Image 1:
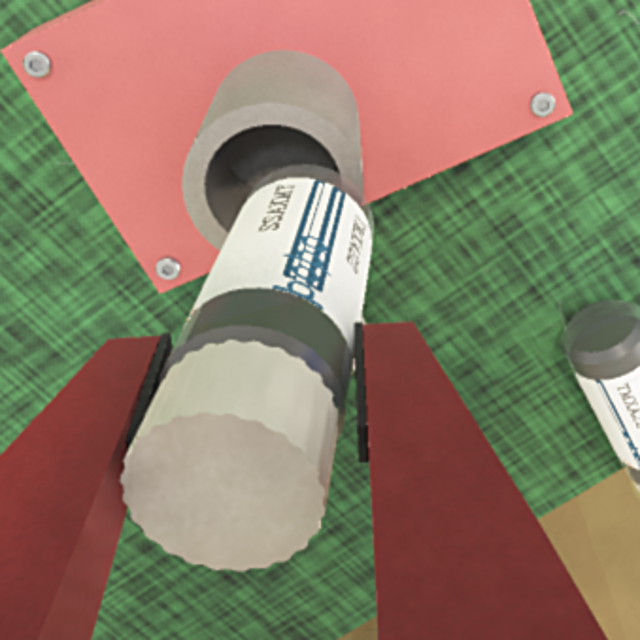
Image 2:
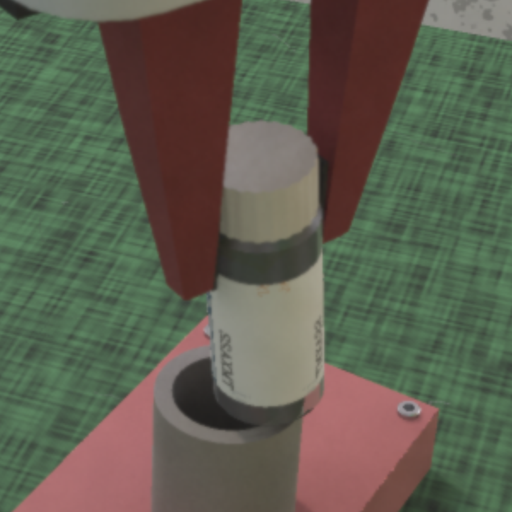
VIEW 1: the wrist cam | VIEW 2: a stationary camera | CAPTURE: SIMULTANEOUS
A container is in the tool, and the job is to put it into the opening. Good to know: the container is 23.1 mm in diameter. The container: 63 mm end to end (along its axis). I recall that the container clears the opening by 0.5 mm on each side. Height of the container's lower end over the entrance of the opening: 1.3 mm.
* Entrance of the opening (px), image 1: x=273, y=188
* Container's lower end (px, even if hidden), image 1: x=309, y=219
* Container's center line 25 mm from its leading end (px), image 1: x=285, y=297
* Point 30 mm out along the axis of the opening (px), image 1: x=257, y=277
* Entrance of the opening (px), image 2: x=229, y=392
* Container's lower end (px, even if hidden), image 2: x=269, y=391
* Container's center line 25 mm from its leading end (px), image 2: x=265, y=303
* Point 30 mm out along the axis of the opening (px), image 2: x=235, y=278
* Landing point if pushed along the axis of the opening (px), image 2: x=268, y=396
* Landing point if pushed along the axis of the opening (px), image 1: x=310, y=216
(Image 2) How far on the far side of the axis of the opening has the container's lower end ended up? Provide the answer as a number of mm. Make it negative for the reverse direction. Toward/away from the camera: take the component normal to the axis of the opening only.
-1
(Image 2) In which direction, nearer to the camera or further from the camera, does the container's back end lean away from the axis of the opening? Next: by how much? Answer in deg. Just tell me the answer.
5 deg nearer
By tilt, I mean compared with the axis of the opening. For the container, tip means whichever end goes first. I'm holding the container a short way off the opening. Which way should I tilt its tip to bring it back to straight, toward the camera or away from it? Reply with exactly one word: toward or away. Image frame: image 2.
toward
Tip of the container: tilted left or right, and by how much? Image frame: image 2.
Right by 5°
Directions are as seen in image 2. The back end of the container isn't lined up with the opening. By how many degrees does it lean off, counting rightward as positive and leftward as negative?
-5°
